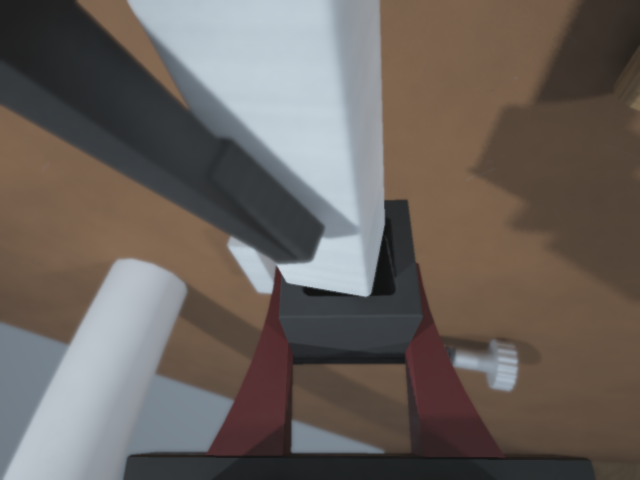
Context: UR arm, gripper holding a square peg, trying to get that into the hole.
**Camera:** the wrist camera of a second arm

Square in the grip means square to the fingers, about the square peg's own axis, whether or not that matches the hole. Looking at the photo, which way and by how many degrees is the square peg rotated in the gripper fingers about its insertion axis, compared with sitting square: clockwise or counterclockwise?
counterclockwise, 5°
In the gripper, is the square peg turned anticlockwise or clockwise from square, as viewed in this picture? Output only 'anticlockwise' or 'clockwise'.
anticlockwise
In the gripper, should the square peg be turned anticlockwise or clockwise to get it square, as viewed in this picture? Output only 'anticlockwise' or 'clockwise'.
clockwise
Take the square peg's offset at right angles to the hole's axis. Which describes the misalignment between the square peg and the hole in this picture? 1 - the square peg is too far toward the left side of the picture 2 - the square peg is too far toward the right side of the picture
1
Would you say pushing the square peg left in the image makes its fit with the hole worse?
Yes
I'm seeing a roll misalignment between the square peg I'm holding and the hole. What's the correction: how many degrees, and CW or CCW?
14° CCW
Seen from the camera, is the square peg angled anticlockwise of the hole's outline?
No
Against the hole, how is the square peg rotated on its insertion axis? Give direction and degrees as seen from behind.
Clockwise 14°
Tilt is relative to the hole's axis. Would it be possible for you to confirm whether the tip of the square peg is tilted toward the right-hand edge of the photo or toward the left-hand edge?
It is tilted toward the right-hand edge.
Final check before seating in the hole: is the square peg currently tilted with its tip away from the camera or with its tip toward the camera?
It is tilted with its tip 2° away from the camera.
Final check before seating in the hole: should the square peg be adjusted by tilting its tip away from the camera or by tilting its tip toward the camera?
It should be adjusted by tilting its tip 2° toward the camera.
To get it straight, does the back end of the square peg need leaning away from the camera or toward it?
Away from the camera
